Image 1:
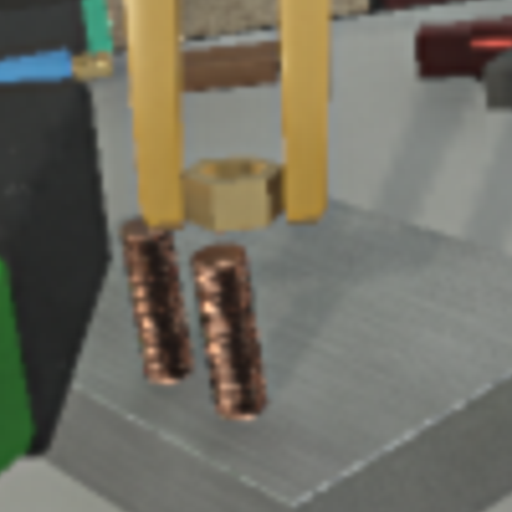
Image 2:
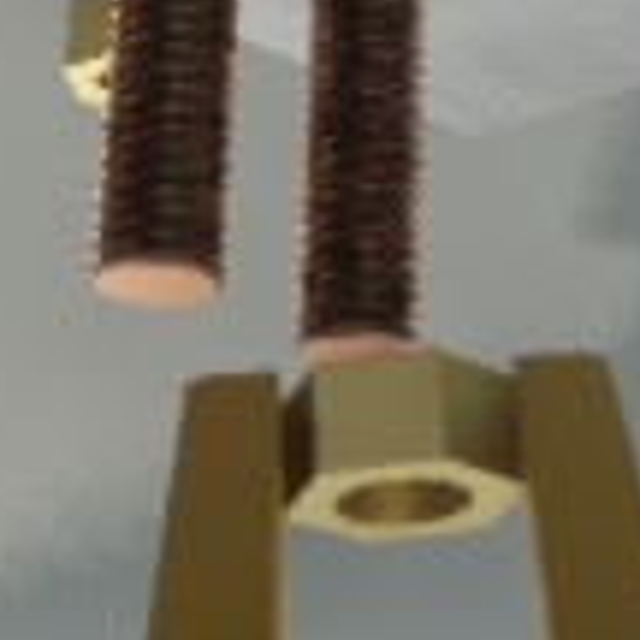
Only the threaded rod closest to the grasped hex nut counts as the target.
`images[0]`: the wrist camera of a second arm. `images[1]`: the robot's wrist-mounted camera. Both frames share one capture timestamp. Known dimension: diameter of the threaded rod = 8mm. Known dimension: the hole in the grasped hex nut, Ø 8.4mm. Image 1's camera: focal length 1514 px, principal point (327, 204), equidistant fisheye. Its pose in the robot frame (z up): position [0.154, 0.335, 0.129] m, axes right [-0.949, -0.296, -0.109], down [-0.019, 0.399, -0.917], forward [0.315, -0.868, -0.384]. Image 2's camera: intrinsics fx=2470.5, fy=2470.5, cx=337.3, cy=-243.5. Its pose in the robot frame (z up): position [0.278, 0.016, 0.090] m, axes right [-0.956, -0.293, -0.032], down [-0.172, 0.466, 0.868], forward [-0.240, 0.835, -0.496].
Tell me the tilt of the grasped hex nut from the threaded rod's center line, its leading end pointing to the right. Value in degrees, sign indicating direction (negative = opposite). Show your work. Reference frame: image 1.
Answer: Leading end at (234, 216)
10 mm back along its center line: (231, 147)
If it were straight, that would be at (225, 149)
The difference has a component of 6.7 px to the right
At about 7.31 px/mm, that's 6.7 / 7.31 = 0.9 mm
Its rear end leans asin(0.9 / 10) = 5° that way, so its leading end points to the left
So: -5
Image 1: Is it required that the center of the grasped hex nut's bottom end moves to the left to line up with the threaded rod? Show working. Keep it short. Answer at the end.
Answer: Leading end at (234, 216), threaded rod at (218, 254)
Gap along the axis ≈ 3.4 mm
Pushed straight on, it lands at (237, 239)
Its miss has a component of 21.8 px to the right
Scale that way ≈ 7.21 px/mm
Offset = 21.8 / 7.21 = 3.0 mm
So: Yes
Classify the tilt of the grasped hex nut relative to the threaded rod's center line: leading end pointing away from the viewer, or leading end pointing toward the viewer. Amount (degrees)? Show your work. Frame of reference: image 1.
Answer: Leading end at (234, 216)
10 mm back along its center line: (231, 147)
If it were straight, that would be at (225, 149)
The difference has a component of 2.0 px away from the viewer
At about 2.5 px/mm, that's 2.0 / 2.5 = 0.8 mm
Its rear end leans asin(0.8 / 10) = 5° that way, so its leading end points toward the viewer
So: Toward, 5°
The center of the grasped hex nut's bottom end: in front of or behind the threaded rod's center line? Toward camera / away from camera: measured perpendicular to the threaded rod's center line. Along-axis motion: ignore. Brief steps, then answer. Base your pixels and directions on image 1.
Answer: Image 1: leading end at (234, 216), threaded rod at (218, 254)
Image 2: leading end at (397, 390), threaded rod at (356, 354)
Let g be the gap along the axis, d the offset away from image 1's camera, and s the offset to the right in image 1
s ≈ 3.0 mm
In image 1 it looks 4.8 mm out along the axis: 0.91 g + 0.4 d = 4.8
In image 2 it looks 2.1 mm out along the axis: 0.96 g - 0.28 d - 0.04 s = 2.1
Solving: g = 3.5 mm, d = 4.1 mm
So: Behind
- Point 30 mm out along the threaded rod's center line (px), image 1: (187, 45)
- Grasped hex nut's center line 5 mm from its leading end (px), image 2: (402, 472)
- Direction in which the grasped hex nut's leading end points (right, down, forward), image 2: [-0.05, -0.82, 0.57]
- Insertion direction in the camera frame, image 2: [0.03, -0.87, 0.50]
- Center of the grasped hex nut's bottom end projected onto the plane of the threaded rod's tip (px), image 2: (398, 334)
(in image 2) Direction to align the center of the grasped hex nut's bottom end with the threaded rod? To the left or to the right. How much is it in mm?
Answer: Left, 2.5 mm
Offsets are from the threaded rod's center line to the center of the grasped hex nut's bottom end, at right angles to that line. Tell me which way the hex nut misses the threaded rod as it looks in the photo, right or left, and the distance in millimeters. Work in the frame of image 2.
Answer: Right, 2.5 millimeters
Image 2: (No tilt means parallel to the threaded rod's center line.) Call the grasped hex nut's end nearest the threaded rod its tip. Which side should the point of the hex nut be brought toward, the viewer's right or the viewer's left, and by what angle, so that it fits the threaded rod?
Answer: The viewer's right, 5°
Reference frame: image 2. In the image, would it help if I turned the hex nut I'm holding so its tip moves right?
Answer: Yes
